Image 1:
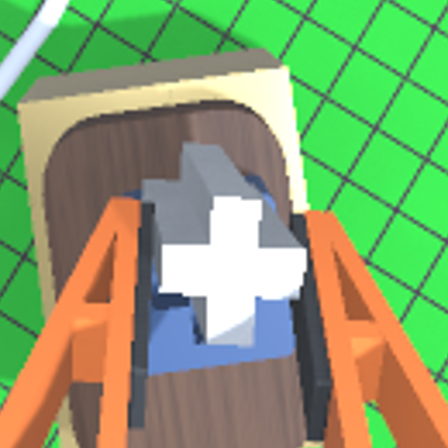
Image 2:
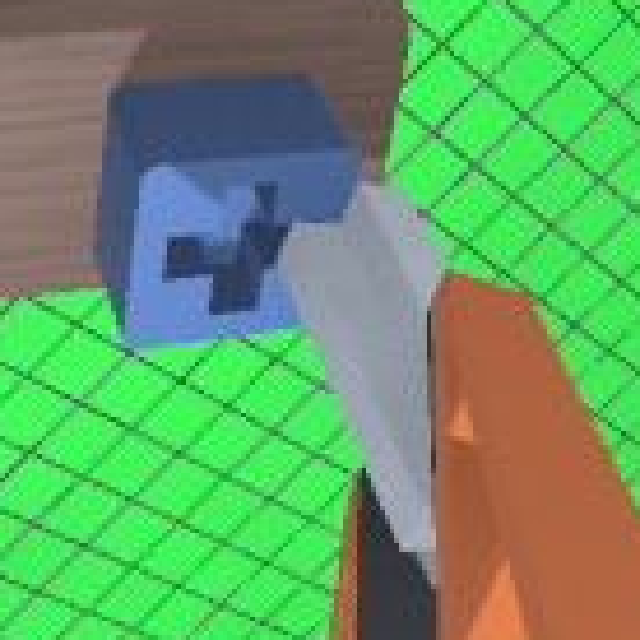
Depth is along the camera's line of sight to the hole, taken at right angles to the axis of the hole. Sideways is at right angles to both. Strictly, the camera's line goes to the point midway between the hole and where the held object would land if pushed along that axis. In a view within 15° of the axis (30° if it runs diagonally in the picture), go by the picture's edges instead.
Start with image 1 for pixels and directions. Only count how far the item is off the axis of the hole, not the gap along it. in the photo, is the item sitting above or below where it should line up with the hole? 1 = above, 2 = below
1

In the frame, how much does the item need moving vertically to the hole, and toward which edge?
15.4 mm, toward the bottom edge

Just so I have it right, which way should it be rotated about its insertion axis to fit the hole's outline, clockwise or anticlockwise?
Anticlockwise

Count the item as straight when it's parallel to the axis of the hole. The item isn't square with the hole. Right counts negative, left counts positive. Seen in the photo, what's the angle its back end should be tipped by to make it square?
4°

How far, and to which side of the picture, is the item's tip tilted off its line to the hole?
4° to the left

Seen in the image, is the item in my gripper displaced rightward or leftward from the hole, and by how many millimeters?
Leftward, 1.6 mm

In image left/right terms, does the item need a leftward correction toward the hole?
No

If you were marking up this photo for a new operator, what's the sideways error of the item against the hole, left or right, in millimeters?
Left, 1.6 mm
